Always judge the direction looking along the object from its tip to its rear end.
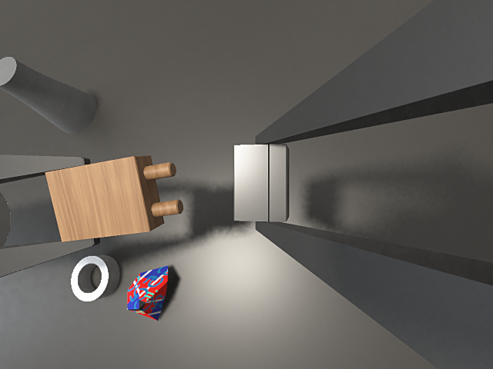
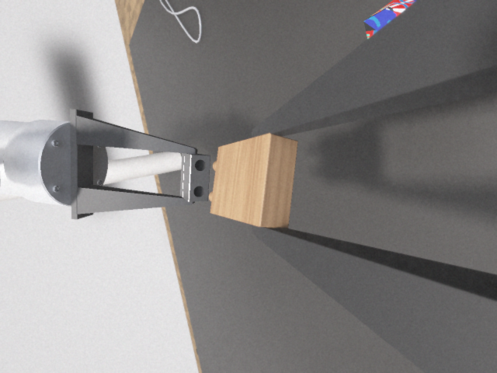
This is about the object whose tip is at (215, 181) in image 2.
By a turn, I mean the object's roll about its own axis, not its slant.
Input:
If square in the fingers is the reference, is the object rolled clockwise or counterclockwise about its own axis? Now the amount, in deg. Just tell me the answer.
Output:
counterclockwise, 7°
